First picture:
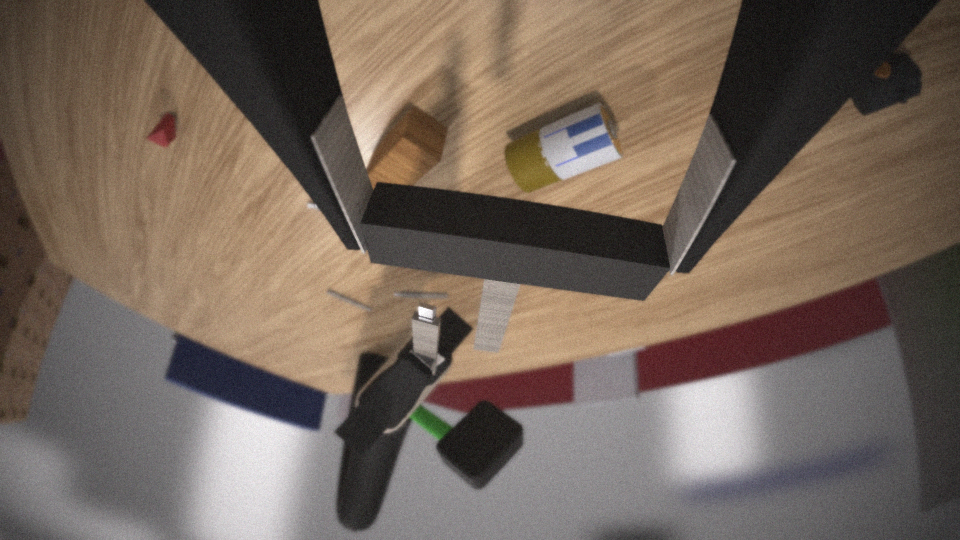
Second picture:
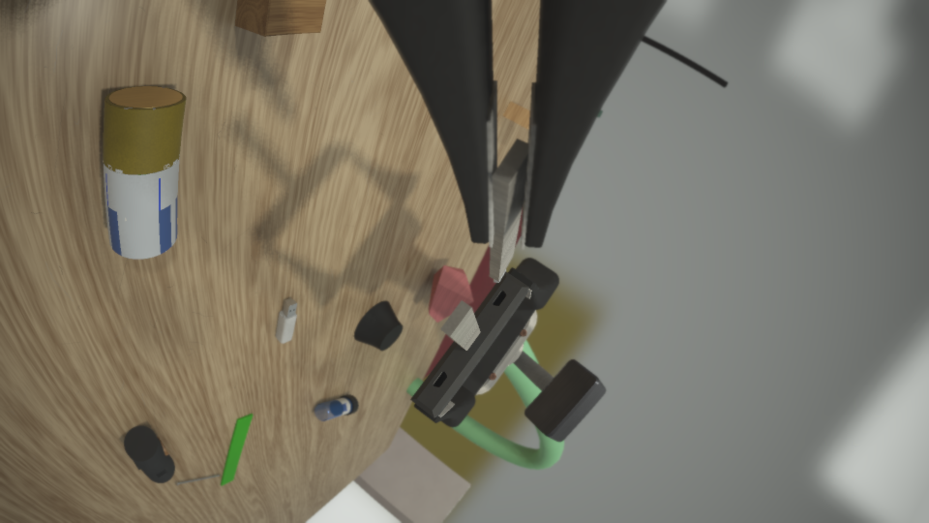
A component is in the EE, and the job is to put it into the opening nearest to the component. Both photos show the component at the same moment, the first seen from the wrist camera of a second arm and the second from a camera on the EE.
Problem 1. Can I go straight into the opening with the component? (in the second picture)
No. Tilt the component's tail end 3° toward the bottom of the picture, pivoting on its tip. Turn it 6° clockwise, as seen from its tail end. Shift the component 1.3 mm toward the bottom of the picture. Then slide it straight in.
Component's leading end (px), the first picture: (426, 306)
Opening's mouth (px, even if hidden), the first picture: (424, 251)
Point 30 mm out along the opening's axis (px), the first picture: (429, 310)
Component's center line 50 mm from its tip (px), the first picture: (425, 361)
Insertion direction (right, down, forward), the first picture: [0.07, -0.55, -0.83]
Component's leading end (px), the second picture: (500, 275)
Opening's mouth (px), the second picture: (499, 298)
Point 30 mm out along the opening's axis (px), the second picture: (500, 278)
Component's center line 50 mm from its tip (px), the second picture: (509, 193)
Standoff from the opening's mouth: 29.1 mm
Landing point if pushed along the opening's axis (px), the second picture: (499, 295)
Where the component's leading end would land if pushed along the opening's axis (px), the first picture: (421, 248)

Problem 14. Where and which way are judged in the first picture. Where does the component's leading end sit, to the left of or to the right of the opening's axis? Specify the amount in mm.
Left, 0.7 mm

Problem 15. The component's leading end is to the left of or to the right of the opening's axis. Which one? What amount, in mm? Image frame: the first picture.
Left, 0.7 mm
